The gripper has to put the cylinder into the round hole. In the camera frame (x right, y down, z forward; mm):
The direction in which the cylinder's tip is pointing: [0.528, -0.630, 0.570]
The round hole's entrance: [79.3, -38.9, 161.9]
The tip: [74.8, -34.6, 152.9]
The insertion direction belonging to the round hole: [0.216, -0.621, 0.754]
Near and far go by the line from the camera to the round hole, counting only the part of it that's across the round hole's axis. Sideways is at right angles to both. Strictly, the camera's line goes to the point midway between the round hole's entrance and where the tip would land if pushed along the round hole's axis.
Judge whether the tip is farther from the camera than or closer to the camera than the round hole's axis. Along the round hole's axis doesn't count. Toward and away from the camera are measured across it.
Closer
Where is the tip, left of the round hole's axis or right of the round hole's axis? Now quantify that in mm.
Left, 0.8 mm
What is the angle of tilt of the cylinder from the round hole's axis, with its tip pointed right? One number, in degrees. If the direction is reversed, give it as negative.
20
